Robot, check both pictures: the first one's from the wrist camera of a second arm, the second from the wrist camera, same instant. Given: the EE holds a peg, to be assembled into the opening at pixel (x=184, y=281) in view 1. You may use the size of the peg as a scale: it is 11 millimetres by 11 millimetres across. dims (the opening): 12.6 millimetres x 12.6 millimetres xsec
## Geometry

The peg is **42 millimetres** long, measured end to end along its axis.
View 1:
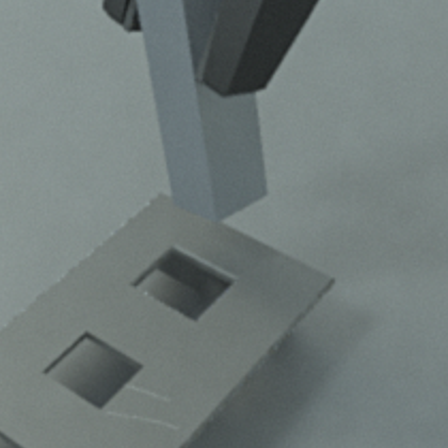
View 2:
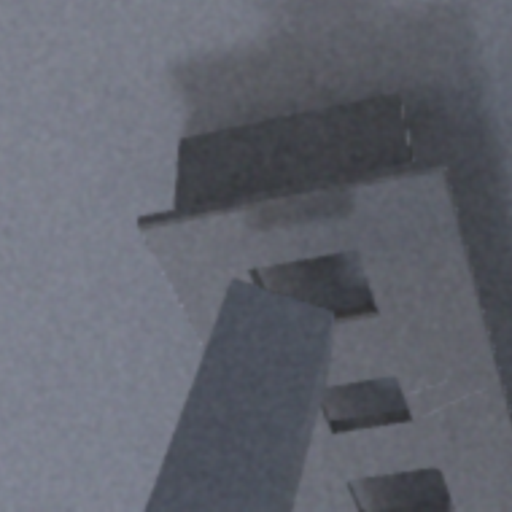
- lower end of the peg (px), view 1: [220, 201]
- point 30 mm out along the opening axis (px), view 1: [211, 137]
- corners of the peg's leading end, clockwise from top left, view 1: [173, 206], [222, 179], [268, 195], [217, 224]
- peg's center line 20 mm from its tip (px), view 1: [203, 90]
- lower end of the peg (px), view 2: [282, 321]
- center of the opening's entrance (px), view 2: [316, 293]
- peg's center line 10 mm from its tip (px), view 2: [252, 417]
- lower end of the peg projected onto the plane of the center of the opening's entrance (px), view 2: [279, 240]
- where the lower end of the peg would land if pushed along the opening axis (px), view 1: [211, 244]

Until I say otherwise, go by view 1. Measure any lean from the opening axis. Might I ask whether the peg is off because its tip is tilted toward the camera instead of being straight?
Yes

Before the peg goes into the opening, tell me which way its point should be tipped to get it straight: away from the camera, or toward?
Away

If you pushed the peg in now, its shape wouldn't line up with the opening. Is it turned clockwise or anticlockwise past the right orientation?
It's turned clockwise past it.

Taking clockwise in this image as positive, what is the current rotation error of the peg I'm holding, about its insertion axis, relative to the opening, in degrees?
+17°

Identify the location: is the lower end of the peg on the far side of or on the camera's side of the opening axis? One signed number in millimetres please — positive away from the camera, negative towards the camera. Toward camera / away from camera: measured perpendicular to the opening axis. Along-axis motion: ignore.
+10.5

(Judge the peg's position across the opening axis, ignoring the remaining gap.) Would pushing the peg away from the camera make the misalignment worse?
Yes

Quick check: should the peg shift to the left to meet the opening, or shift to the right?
It should shift to the left.

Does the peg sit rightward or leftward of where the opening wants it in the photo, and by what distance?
Rightward, 3.2 mm

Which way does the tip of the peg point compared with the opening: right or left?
Right

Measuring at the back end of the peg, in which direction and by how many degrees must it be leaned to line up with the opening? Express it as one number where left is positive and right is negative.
-17°

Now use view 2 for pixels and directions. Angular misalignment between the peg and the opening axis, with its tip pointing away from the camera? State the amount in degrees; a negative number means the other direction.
-3

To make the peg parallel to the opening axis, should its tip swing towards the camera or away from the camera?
away

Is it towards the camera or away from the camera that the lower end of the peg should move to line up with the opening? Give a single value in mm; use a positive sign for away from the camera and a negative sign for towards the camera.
+10.2
